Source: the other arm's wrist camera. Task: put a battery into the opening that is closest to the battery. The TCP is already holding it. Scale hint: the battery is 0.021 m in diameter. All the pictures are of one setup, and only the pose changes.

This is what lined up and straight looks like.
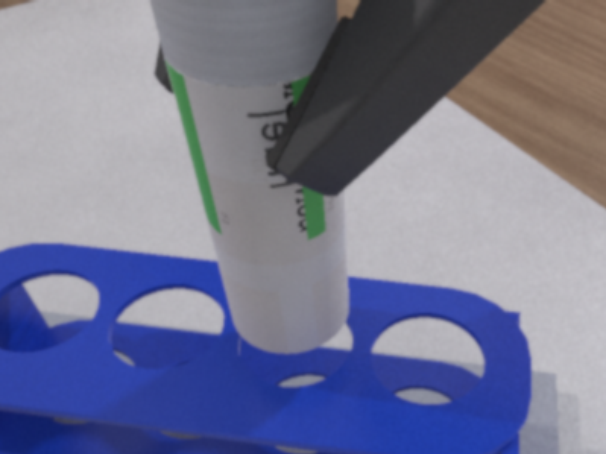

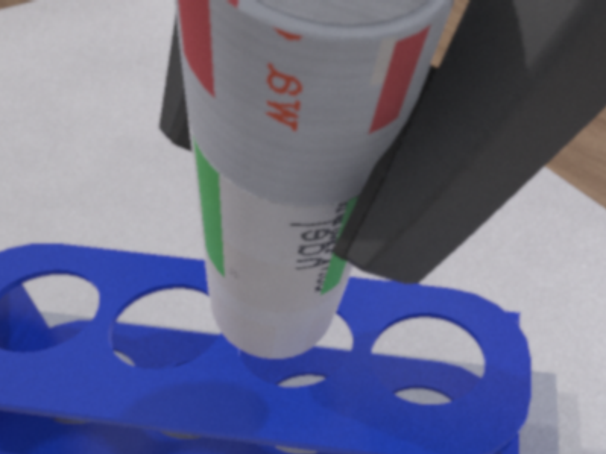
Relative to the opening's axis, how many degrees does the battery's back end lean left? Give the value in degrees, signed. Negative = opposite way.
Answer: -7
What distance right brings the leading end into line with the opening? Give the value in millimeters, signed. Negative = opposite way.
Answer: 3
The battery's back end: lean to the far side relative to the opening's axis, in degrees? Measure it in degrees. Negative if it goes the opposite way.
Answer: -21
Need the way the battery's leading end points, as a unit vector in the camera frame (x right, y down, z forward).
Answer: [-0.22, 0.30, 0.93]
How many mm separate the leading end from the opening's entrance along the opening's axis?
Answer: 15 mm

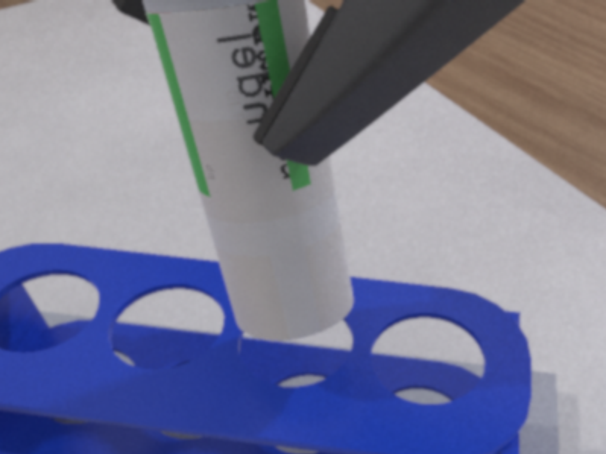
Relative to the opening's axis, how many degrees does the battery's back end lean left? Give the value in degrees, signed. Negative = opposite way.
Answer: 4
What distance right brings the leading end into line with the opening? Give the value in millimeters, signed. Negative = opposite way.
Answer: -1
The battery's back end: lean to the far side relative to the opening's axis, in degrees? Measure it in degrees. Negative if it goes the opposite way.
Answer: 18
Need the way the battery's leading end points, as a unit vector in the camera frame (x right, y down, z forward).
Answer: [0.10, 0.81, 0.58]
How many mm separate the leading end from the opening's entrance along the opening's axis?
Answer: 11 mm

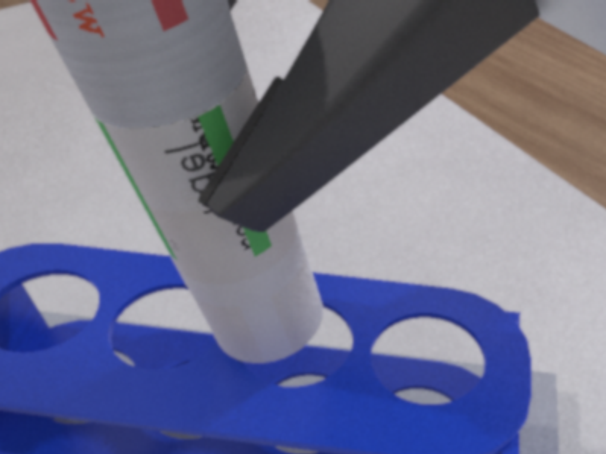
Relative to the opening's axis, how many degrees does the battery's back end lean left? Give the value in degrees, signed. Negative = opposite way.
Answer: 8
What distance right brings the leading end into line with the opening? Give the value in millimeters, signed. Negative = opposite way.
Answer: 4
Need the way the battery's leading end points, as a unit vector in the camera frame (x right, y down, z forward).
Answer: [0.12, 0.59, 0.80]
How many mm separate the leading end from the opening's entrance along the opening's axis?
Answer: 3 mm

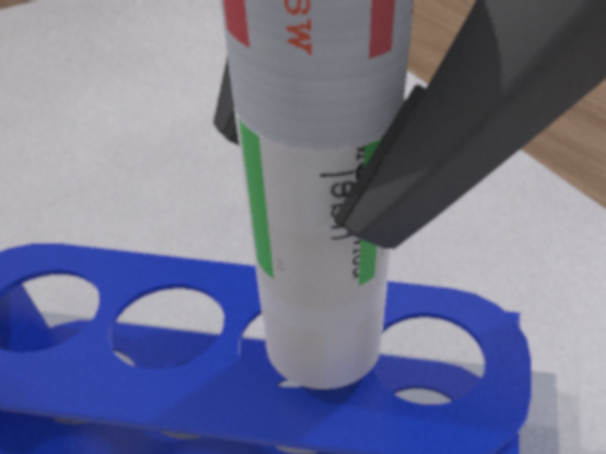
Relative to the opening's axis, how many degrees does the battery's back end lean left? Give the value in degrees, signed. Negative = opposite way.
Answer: -3
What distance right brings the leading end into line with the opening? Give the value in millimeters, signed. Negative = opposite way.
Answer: -5
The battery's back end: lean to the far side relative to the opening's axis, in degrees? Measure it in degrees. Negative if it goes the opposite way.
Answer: 0
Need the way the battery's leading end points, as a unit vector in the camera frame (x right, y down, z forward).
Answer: [-0.07, 0.61, 0.79]
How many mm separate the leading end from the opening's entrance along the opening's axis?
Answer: 4 mm

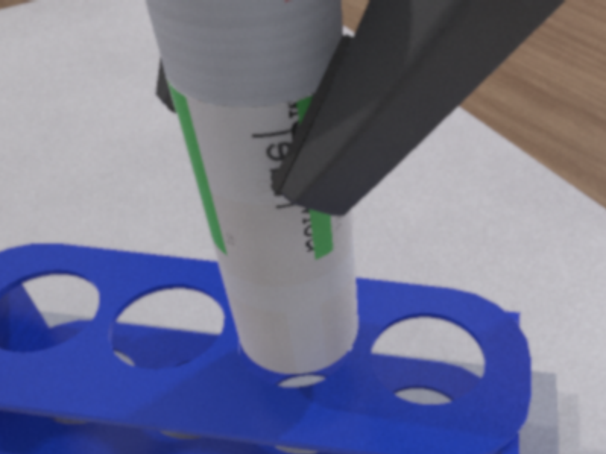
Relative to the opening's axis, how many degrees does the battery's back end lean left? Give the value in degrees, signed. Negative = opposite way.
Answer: 1
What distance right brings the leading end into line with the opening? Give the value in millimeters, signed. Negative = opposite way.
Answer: -1
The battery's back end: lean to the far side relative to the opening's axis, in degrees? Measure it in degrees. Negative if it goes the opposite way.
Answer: 1
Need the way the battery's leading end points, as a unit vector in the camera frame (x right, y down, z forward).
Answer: [-0.01, 0.62, 0.79]
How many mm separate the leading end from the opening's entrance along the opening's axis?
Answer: 8 mm
